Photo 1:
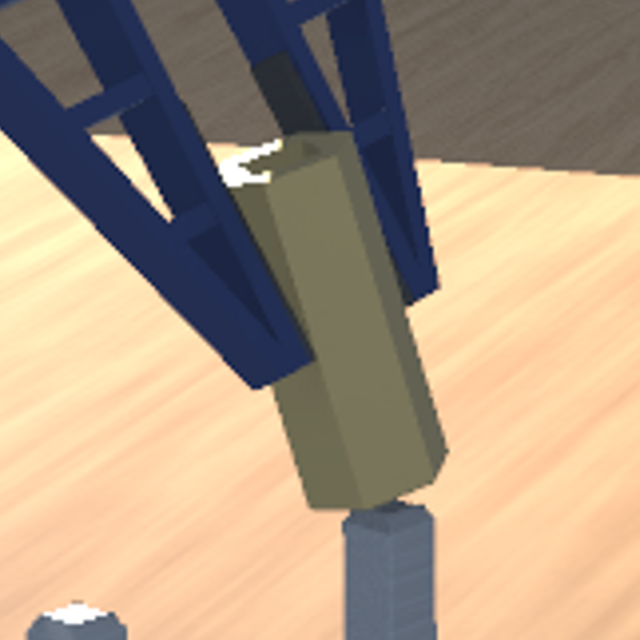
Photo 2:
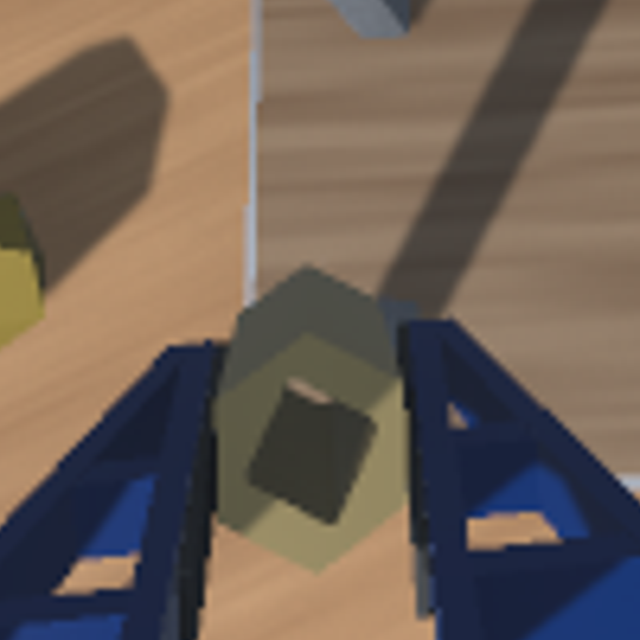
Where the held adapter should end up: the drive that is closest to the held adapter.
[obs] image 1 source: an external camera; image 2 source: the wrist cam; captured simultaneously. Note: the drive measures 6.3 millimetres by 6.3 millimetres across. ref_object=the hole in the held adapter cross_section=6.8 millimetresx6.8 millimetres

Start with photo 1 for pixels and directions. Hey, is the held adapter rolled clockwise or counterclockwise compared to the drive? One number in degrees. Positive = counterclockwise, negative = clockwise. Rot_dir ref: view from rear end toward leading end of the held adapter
-28.2
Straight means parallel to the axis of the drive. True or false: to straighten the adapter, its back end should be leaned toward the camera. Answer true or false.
false
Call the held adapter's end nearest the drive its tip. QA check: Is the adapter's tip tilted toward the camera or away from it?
The tip is tilted 1.7° away from the camera.
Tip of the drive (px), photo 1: (389, 505)
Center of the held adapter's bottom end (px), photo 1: (380, 482)
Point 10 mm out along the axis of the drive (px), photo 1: (388, 401)
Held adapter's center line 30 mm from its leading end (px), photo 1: (287, 184)
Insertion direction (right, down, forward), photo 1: [-0.01, 0.98, 0.18]
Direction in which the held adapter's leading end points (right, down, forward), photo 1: [0.26, 0.94, 0.23]
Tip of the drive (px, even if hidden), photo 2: (316, 334)
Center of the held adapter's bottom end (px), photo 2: (310, 350)
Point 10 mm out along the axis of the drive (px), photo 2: (292, 334)
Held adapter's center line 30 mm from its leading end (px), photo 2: (312, 441)
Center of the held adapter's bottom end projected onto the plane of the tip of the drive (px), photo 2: (314, 349)
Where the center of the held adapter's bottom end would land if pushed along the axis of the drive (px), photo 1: (380, 502)
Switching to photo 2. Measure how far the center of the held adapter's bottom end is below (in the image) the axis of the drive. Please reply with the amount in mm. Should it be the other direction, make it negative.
1.3
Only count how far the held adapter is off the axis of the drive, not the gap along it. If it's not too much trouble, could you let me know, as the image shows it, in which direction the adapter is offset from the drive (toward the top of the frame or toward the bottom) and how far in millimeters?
Toward the bottom of the frame, 1.3 mm
